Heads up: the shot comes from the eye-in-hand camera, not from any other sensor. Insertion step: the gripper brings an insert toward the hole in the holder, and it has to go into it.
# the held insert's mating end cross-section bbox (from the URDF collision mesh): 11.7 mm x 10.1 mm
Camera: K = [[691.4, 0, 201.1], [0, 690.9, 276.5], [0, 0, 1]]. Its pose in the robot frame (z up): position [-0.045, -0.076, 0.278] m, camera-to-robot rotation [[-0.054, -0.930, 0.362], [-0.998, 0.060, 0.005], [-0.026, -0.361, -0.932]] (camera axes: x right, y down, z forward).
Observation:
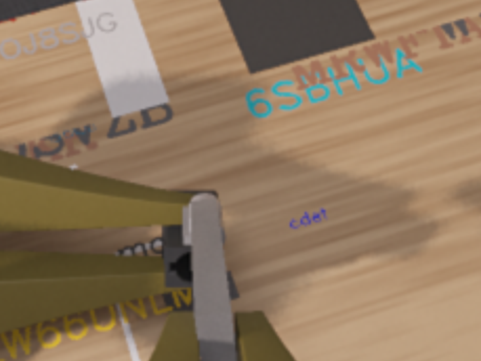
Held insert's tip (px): (204, 208)
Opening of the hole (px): (192, 267)
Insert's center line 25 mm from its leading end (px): (207, 242)
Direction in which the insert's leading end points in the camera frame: [-0.03, -0.46, 0.89]
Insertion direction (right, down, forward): [-0.02, -0.47, 0.88]
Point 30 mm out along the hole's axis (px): (193, 316)

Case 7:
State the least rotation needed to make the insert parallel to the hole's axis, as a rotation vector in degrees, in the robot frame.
[0, -1, 0]

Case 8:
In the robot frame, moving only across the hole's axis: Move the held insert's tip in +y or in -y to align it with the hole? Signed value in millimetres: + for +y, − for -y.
5

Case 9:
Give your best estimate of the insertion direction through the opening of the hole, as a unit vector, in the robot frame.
[0.76, 0.00, -0.65]

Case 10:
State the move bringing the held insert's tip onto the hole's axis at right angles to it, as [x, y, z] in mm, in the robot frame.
[-13.3, 5.1, -15.5]

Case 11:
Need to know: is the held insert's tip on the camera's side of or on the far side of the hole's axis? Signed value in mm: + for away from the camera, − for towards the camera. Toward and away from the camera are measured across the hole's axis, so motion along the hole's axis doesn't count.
-20

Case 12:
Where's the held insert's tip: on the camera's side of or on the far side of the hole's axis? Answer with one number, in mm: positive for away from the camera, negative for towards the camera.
-20

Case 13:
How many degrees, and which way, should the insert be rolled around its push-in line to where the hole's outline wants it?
7° clockwise.

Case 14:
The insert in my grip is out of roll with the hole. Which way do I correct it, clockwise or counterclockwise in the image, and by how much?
Clockwise, by 7°.
